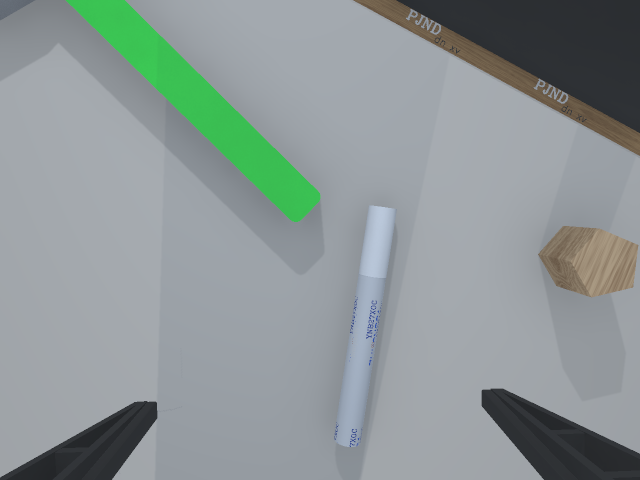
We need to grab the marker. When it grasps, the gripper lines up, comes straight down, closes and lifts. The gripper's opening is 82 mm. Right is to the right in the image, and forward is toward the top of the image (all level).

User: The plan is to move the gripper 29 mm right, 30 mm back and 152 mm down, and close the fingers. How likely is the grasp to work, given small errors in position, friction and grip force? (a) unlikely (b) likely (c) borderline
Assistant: a

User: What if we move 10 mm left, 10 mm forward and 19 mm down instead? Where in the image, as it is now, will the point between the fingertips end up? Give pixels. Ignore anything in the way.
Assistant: (284, 344)

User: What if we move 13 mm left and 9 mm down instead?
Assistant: (272, 391)
